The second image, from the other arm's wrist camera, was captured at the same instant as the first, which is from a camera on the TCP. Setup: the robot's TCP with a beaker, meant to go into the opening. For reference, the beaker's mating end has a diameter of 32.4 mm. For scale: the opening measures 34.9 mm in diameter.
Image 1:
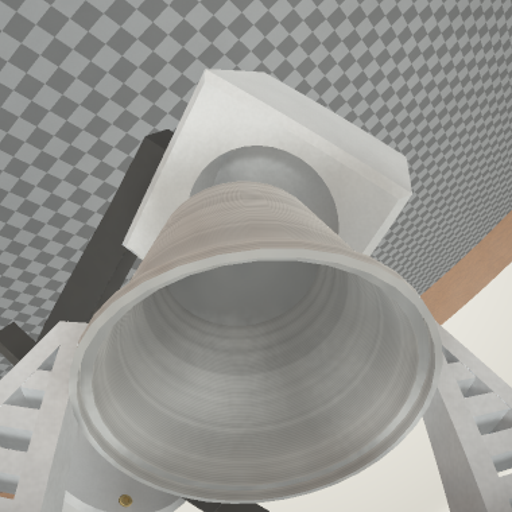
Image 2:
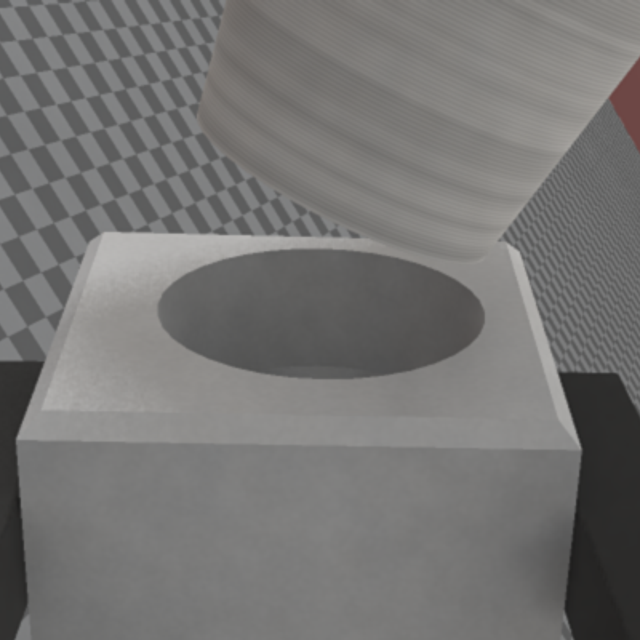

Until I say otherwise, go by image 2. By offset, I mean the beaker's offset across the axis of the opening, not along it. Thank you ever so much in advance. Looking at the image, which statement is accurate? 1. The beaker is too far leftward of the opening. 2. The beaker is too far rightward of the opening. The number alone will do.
2
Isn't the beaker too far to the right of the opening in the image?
Yes
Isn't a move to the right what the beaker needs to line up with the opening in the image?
No
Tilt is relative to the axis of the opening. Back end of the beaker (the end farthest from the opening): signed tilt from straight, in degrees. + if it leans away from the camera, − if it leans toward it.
4.2°
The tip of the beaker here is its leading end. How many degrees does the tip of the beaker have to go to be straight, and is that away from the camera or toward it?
4.2°, away from the camera
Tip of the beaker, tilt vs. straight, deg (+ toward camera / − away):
4.2°
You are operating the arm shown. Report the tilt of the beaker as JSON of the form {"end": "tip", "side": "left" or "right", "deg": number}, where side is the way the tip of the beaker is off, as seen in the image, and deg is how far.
{"end": "tip", "side": "left", "deg": 23.9}
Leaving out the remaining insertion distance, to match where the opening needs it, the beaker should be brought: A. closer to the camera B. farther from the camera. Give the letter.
B
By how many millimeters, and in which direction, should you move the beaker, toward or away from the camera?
1.9 mm away from the camera
